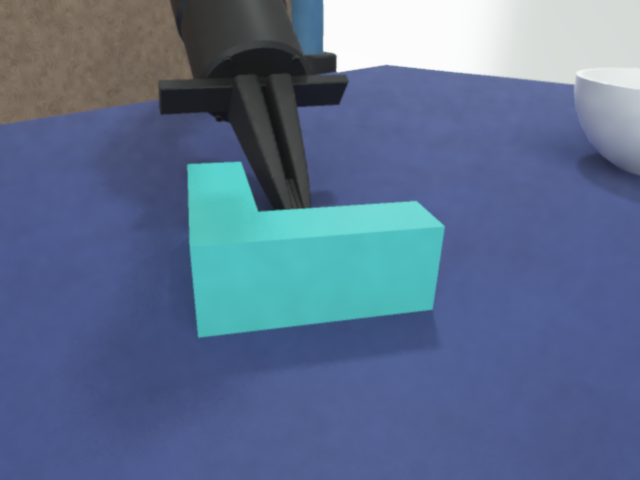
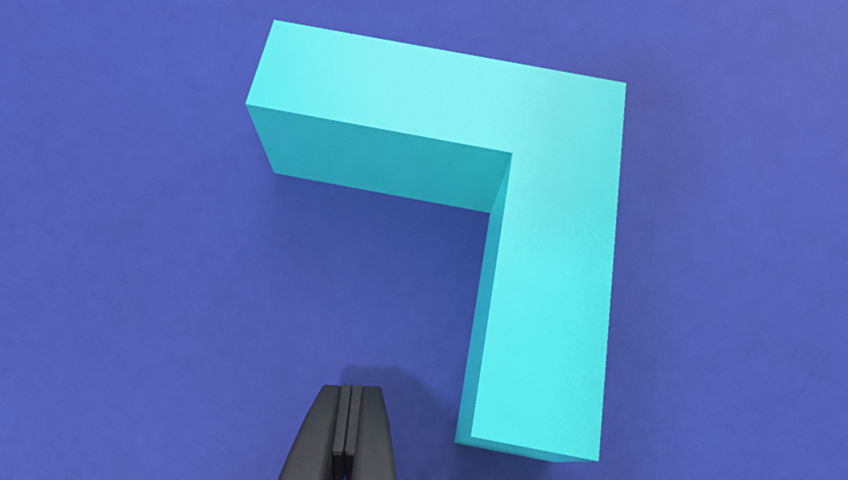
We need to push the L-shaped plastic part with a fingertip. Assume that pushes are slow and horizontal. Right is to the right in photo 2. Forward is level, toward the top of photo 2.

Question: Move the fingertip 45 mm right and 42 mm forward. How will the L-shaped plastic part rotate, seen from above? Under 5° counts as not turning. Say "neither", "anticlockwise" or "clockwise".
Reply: anticlockwise

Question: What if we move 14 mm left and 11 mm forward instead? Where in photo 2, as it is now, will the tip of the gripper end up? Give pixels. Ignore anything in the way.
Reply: (293, 346)
